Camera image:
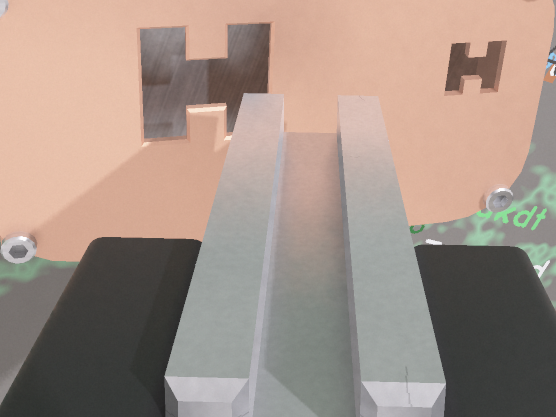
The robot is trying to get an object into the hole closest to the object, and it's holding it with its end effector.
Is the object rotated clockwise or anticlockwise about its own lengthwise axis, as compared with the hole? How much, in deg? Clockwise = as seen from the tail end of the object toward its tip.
1 degree anticlockwise
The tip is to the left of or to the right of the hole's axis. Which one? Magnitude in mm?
13.0 mm right
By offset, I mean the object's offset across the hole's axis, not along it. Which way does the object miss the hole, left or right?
right
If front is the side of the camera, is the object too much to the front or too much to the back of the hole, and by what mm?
Too much to the back, 8.0 mm.
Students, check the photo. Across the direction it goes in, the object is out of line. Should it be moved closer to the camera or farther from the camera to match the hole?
Closer
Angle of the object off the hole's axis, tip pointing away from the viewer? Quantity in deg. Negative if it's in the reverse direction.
+15
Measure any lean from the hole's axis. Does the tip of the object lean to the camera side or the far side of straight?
It leans to the far side, by 15°.
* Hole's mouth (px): (207, 85)
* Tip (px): (309, 154)
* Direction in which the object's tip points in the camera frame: [0.01, -0.24, 0.97]
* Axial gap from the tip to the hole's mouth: 18.4 mm
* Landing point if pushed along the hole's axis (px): (287, 98)
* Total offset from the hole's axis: 15.3 mm
